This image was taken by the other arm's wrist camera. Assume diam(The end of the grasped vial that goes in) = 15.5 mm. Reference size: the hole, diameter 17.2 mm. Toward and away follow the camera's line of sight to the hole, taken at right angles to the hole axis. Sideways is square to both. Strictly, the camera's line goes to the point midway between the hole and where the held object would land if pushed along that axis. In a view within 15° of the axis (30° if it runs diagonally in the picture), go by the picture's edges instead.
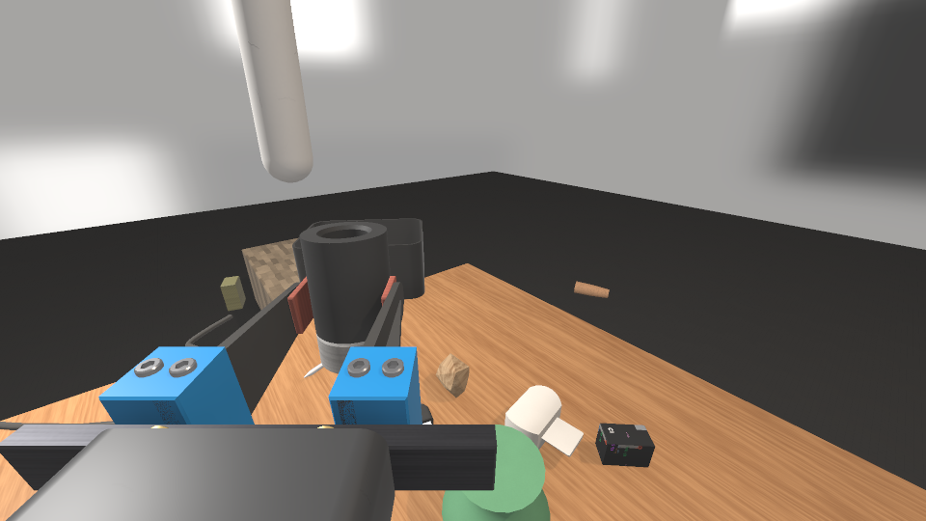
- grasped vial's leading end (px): (292, 182)
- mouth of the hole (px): (344, 231)
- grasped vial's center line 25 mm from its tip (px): (278, 102)
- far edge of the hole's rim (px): (342, 226)
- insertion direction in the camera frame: [0.00, 0.94, 0.34]
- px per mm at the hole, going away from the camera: 0.7
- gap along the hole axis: 19 mm
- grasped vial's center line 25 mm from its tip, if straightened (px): (278, 102)
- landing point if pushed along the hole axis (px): (301, 236)

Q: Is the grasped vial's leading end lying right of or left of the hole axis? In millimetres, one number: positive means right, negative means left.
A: -15

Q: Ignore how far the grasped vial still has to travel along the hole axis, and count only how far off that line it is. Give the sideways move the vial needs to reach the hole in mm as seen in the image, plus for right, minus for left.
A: +15 mm

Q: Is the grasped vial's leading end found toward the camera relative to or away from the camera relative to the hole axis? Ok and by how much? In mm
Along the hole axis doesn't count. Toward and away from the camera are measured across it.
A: 1 mm toward
